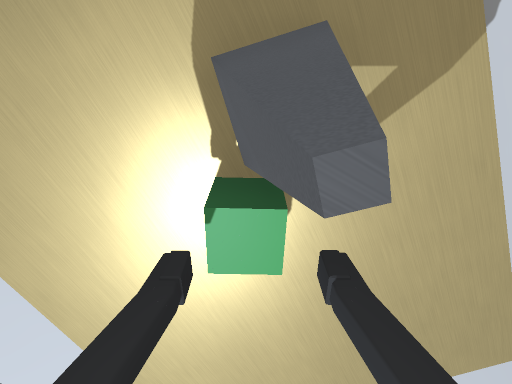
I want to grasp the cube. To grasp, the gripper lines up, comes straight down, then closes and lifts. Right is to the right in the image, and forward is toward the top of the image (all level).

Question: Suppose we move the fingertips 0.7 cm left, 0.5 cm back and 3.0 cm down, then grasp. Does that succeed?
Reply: Yes

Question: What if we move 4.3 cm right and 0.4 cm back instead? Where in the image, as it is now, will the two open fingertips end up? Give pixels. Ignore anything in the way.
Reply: (298, 271) and (422, 271)

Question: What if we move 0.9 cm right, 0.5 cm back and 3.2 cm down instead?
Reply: (224, 229) and (321, 229)

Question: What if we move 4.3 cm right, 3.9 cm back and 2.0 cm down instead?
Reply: (289, 296) and (384, 296)

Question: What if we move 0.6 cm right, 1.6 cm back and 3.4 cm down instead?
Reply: (219, 245) and (312, 245)
